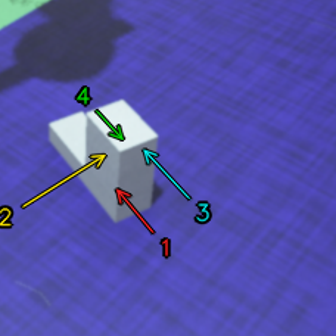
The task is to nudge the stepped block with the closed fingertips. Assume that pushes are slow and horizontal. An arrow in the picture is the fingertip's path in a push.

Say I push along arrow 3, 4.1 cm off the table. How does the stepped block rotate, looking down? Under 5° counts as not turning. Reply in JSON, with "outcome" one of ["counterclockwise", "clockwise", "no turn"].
{"outcome": "counterclockwise"}
